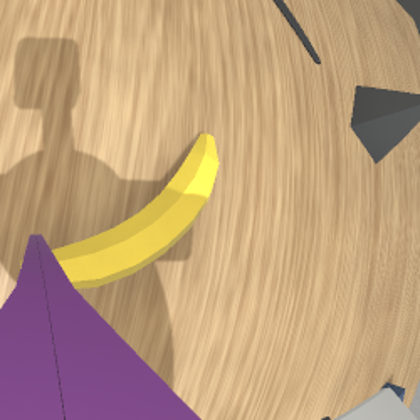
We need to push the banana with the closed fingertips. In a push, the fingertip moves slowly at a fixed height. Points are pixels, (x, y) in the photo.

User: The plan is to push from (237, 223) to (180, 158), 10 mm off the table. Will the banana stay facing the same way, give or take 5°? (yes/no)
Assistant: no
